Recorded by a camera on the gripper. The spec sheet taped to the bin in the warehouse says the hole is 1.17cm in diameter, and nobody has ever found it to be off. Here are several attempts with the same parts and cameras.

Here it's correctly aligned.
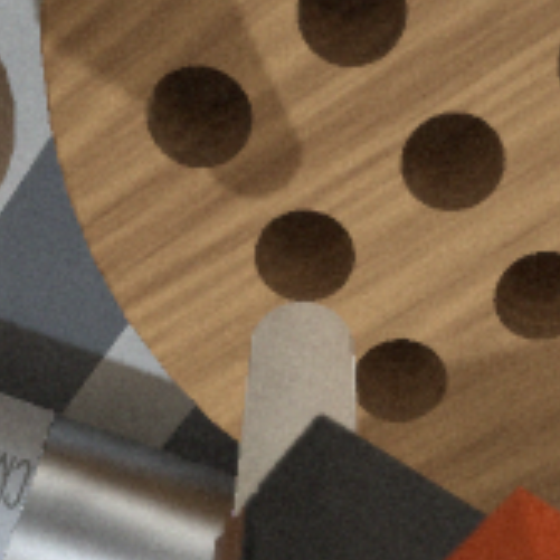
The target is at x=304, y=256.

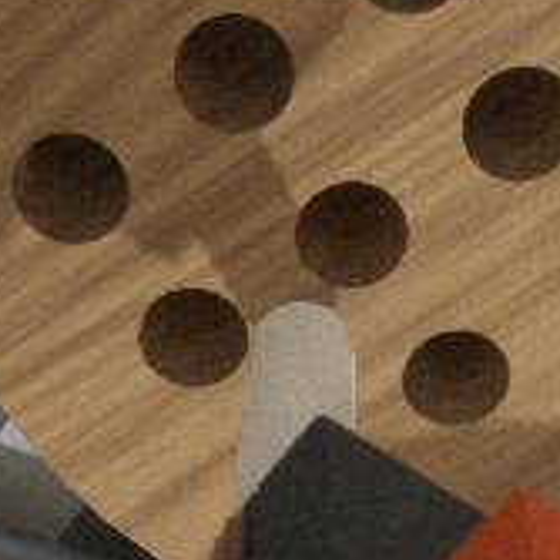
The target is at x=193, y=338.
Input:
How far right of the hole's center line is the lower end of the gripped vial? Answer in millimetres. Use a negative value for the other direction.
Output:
11

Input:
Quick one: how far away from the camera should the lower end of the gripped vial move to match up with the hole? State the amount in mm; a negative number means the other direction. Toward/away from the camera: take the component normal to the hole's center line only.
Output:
3

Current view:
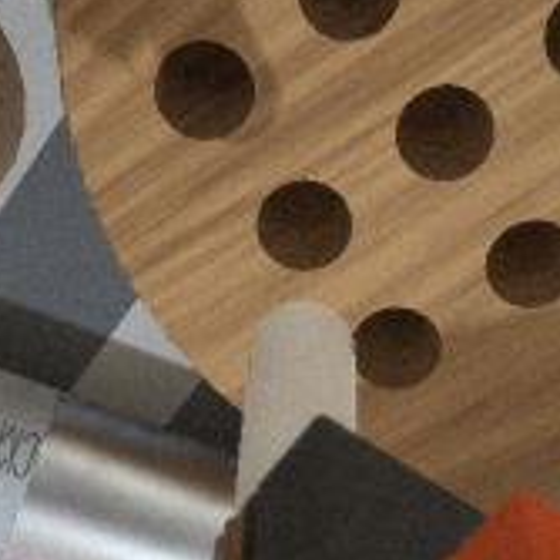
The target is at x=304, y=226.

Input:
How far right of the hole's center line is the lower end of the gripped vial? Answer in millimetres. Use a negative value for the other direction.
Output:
0

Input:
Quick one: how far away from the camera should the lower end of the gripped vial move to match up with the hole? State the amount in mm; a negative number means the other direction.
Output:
-1

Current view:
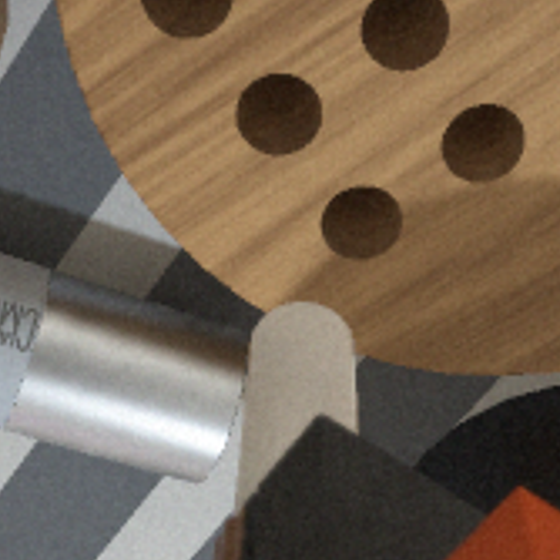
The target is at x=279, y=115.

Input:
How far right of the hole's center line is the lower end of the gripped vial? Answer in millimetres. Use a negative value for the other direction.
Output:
-1

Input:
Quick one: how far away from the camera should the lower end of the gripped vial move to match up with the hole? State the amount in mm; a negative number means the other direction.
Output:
-3
